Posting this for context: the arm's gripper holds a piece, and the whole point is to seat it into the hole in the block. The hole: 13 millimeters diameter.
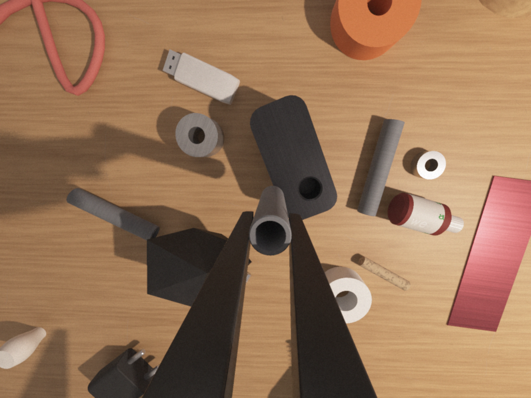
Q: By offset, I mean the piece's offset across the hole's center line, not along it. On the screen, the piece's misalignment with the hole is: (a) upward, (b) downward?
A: (b) downward
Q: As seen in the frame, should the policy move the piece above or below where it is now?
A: Above
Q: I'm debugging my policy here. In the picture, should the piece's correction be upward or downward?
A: Upward
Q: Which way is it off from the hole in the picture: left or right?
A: Left
